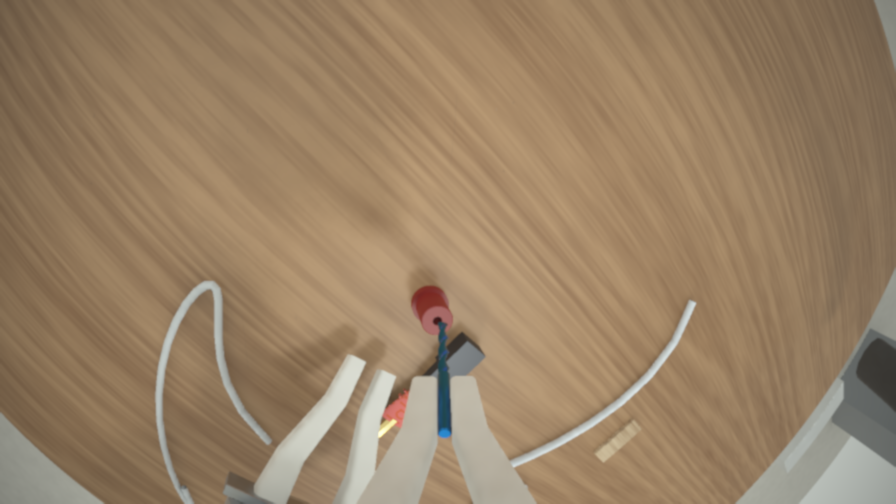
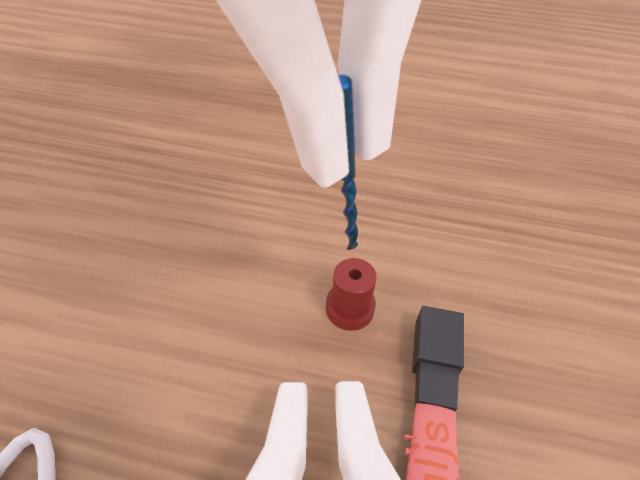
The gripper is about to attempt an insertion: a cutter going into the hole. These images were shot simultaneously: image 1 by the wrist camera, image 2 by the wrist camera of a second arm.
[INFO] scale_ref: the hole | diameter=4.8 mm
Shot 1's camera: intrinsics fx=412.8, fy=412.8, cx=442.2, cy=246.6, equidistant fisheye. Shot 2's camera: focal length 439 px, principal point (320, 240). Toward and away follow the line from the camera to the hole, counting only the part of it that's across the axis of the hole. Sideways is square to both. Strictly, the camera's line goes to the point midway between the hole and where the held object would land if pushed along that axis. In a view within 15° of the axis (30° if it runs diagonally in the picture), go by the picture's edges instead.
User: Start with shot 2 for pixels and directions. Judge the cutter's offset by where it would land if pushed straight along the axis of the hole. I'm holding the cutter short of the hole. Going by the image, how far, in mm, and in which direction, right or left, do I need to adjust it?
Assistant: 2.5 mm, right
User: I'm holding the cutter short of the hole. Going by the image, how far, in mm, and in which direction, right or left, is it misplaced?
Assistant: 2.5 mm, left
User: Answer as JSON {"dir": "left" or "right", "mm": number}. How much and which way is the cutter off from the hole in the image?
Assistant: {"dir": "left", "mm": 2.5}
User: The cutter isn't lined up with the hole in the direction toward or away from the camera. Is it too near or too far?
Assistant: Too far
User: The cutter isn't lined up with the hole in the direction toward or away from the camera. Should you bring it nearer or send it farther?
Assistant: Nearer
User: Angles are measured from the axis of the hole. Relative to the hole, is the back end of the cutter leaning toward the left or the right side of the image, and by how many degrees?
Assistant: Toward the left side, 6 degrees
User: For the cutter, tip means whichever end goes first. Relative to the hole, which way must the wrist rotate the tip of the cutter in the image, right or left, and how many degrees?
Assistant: Left, 6 degrees
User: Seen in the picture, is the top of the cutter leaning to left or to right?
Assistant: left
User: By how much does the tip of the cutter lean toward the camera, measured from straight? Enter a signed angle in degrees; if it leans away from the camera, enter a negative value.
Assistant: -10°
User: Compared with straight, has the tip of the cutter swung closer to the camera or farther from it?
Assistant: farther
